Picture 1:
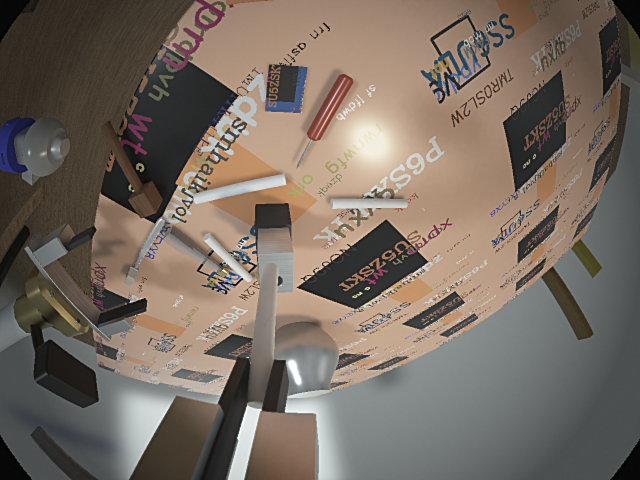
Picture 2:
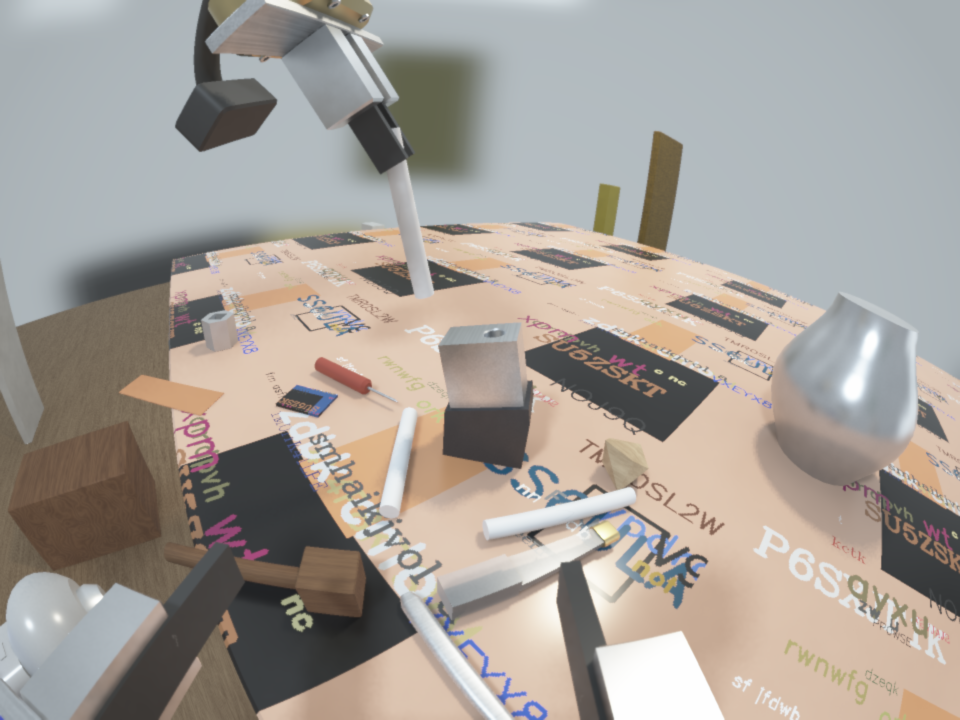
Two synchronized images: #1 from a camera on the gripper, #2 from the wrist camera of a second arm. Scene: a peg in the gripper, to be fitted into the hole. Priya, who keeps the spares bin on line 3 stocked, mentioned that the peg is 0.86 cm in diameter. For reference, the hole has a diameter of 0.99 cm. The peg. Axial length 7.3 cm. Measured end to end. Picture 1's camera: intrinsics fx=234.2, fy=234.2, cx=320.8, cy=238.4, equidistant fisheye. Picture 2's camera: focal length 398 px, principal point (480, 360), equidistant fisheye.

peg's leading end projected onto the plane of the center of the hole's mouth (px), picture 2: (433, 339)
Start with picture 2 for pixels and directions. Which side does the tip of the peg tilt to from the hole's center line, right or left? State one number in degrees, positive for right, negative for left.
2
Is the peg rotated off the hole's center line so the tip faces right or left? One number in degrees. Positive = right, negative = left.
2
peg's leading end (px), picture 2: (424, 294)
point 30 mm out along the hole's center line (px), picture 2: (485, 268)
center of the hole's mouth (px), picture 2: (494, 332)
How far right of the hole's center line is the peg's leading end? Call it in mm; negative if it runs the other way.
-28
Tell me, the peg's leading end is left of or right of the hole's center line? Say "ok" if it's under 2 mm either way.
left
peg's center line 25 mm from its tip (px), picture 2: (412, 241)
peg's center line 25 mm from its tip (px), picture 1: (267, 303)
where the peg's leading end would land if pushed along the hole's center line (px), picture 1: (269, 247)
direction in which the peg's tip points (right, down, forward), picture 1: [-0.10, -0.52, 0.85]
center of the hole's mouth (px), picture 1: (275, 281)
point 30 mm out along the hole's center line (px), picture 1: (279, 315)
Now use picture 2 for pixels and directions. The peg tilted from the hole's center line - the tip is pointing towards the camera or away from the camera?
away
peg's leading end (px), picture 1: (270, 269)
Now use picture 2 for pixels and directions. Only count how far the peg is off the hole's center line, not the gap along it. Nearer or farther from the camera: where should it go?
nearer
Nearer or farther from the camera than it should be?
farther
